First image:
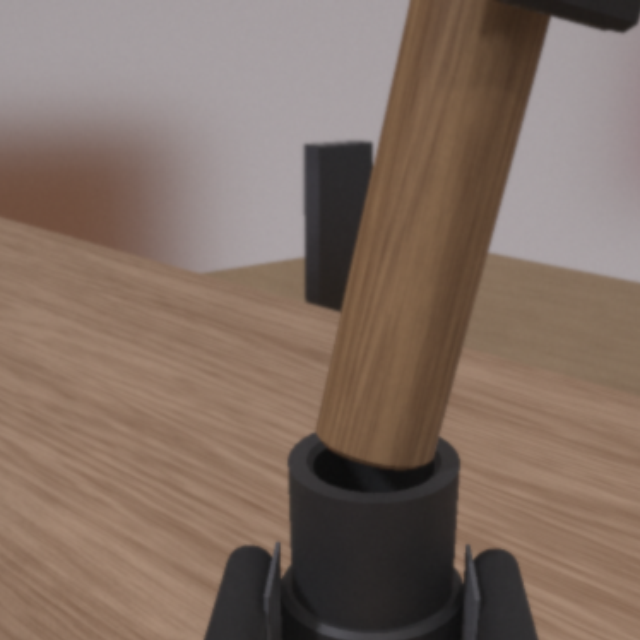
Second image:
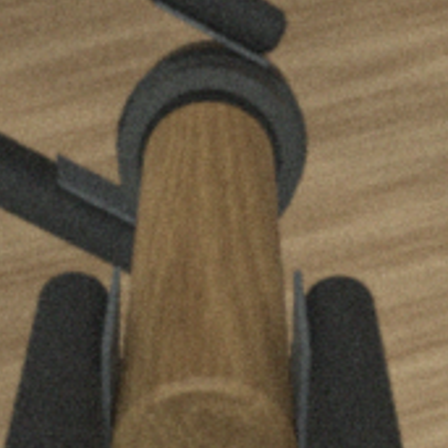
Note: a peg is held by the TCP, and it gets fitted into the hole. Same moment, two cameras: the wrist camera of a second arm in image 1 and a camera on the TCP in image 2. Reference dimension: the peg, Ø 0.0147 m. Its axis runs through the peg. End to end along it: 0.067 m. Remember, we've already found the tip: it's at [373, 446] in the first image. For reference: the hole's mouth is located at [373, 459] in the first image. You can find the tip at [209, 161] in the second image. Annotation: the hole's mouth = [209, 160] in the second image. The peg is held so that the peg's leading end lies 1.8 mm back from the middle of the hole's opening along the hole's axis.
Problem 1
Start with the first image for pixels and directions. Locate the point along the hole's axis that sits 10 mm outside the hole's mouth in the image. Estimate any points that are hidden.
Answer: [374, 384]
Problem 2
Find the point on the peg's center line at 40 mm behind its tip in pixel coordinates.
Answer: [457, 104]
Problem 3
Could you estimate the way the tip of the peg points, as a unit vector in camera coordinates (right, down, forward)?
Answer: [-0.22, 0.89, 0.39]
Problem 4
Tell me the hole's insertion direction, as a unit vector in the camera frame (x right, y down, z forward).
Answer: [-0.01, 0.86, 0.51]
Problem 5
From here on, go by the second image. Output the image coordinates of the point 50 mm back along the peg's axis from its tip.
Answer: [205, 366]
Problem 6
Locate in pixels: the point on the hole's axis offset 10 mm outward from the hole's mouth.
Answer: [207, 170]
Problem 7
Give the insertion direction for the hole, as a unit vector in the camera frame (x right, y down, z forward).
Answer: [0.00, -0.13, 0.99]
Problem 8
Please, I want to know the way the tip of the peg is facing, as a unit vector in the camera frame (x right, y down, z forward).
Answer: [-0.01, -0.37, 0.93]
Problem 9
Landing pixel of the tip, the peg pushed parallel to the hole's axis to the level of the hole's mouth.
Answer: [209, 160]
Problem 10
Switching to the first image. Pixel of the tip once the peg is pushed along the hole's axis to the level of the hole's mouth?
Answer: [373, 459]
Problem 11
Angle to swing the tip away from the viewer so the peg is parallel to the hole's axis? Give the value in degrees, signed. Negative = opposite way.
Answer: 7.6
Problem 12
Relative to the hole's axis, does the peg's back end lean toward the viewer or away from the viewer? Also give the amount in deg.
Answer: away, 7.6 deg
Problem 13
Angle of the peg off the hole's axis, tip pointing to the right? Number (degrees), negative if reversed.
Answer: -12.2
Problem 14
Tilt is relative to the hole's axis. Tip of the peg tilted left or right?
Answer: Left
